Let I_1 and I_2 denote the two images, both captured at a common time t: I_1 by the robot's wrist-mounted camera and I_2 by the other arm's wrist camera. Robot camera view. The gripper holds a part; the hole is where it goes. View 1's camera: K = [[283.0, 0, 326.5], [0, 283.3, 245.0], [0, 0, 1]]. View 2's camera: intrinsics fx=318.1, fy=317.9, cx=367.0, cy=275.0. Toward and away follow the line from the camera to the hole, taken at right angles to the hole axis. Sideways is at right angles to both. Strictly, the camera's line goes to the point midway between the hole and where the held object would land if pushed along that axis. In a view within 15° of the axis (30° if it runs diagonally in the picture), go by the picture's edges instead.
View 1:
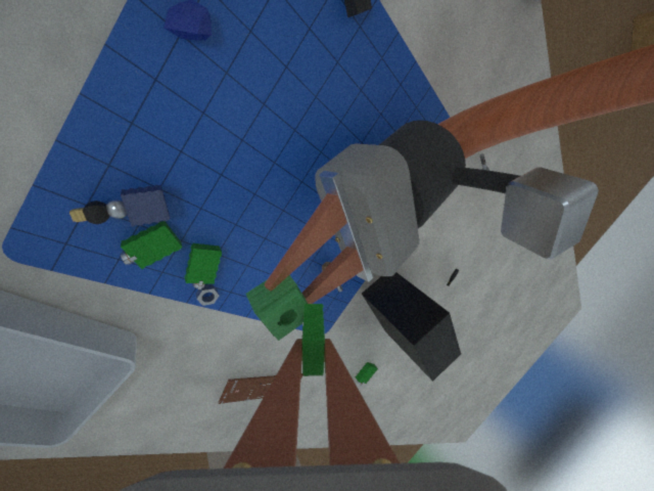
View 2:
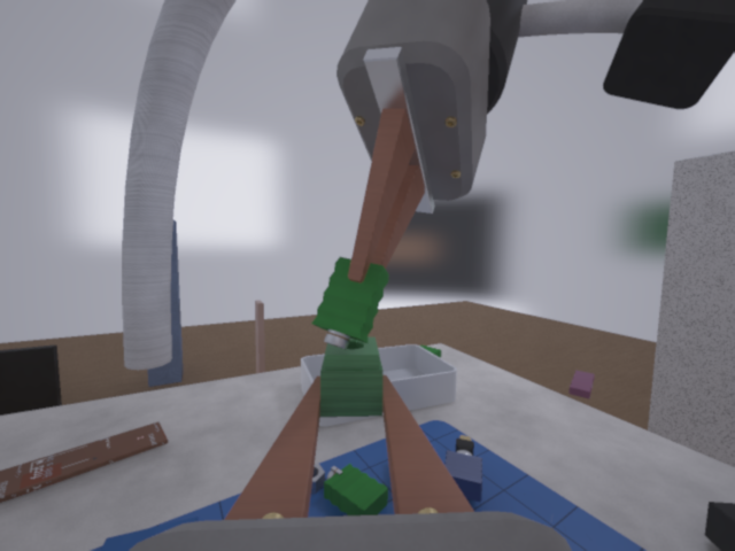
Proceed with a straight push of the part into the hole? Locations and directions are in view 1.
No. Tilt the part's rear end 20° right and 21° farther from the camera, pivoting on its tip. Twist it 25° counterclockwise, as seen from its rear end. Shift the part 12.8 mm left and 7.0 mm closer to the camera. Then push it straight in.
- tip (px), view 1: (313, 316)
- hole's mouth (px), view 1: (288, 317)
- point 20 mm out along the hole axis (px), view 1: (303, 341)
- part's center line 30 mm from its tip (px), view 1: (313, 349)
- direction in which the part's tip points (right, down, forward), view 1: [-0.04, -0.33, 0.94]
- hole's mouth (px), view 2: (352, 345)
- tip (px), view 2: (335, 345)
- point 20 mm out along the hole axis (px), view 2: (352, 301)
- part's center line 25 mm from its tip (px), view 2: (355, 290)
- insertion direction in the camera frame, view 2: [-0.01, 1.00, 0.09]
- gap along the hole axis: 3.8 mm
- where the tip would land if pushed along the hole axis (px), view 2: (335, 354)
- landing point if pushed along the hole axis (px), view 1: (310, 312)
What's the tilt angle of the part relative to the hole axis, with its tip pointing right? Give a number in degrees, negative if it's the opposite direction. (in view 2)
-20
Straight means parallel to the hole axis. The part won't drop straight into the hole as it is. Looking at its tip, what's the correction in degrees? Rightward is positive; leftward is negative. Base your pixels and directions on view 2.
+20°
